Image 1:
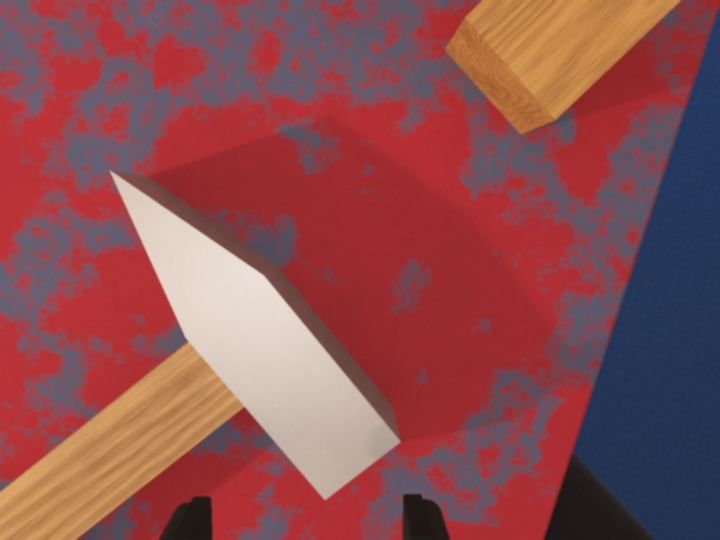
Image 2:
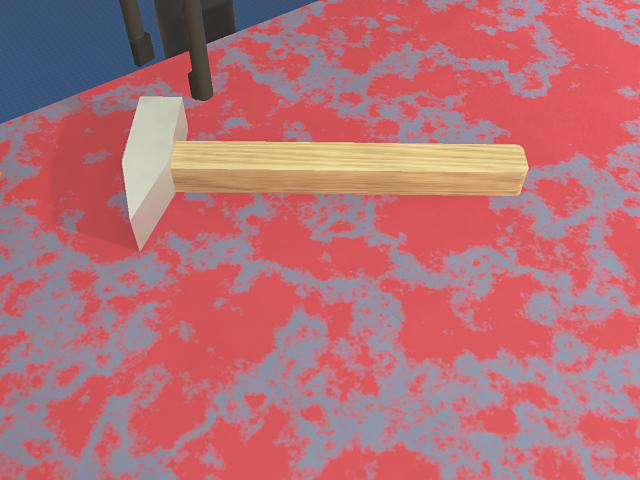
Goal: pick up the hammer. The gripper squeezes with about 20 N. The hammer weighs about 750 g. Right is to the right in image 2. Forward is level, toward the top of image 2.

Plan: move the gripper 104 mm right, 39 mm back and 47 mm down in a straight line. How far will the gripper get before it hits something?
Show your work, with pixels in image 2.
Path of the gripper's tip: (172, 77) to (324, 167)
Height above the table: 53 mm to 7 mm
After 80 mm, a finger hits the hammer at (301, 162).
Answer: About 80 mm
